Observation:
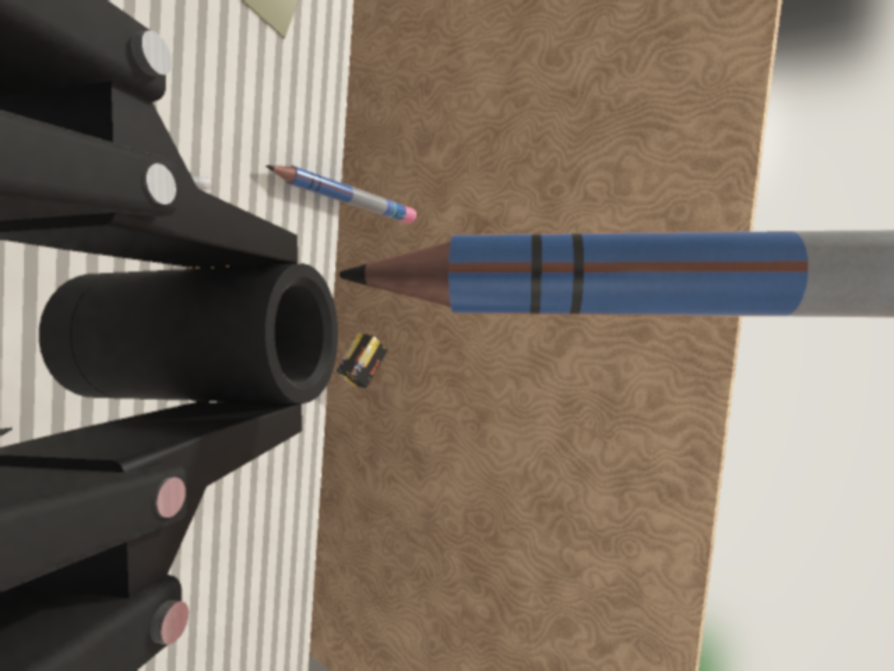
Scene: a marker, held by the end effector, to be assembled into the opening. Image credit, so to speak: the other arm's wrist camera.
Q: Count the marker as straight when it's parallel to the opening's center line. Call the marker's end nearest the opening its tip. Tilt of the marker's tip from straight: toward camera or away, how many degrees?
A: Toward, 6.4°
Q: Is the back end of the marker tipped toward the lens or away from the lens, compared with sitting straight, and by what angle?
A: Away from the lens, 6.4°
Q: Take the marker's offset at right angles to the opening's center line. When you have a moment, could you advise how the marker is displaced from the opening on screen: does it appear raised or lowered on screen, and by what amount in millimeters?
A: Raised, 10.5 mm
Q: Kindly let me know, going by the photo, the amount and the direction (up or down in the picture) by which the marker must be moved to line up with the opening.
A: Down, 10.5 mm
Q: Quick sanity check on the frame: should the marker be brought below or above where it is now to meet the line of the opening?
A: Below
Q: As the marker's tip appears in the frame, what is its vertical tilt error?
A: Tip tilted up
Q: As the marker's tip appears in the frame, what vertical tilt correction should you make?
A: Tip tilted down
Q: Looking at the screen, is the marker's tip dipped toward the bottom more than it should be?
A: No
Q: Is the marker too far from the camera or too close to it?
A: Too close to the camera, by 7.7 mm.
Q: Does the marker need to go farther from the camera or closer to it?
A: Farther from the camera, by 7.7 mm.
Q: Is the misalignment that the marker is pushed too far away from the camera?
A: No
